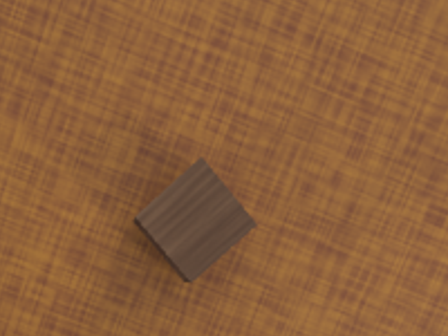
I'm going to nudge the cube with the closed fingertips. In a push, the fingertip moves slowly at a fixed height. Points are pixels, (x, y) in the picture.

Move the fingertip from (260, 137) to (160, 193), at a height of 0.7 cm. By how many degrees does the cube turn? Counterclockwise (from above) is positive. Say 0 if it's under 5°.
52
